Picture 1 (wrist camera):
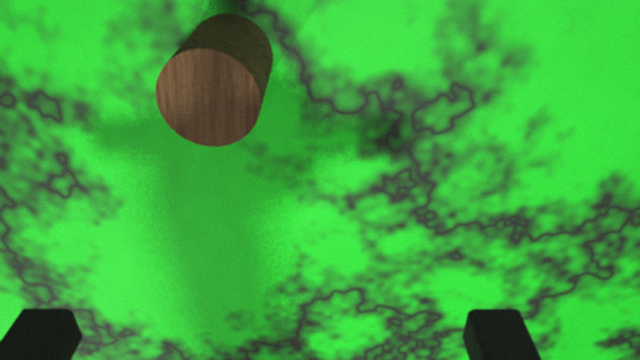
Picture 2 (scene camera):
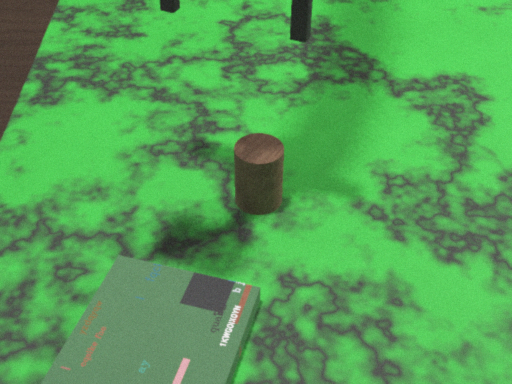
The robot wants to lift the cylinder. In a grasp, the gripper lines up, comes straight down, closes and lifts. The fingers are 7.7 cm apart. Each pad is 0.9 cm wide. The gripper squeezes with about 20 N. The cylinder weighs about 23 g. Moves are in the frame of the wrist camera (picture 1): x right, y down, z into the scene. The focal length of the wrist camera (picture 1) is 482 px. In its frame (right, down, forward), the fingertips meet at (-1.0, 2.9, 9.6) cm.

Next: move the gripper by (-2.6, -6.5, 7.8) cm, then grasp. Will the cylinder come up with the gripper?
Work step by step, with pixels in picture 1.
Open fingertips: (115, 81) and (328, 81)
Their height above the table: 2.0 cm
Way in: clear.
The fingers overlap it by 2.5 cm from their tips.
Width at the pads: 3.2 cm
Once gripped, the pads press on it head-on.
Weight: about 23 g
Center of mass: (221, 75), 0.3 cm horizontally from the middle of where it's gripped
The pads can hold that.
Answer: Yes.

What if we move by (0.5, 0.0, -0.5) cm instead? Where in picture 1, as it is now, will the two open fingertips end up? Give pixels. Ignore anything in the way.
(91, 333) and (500, 333)
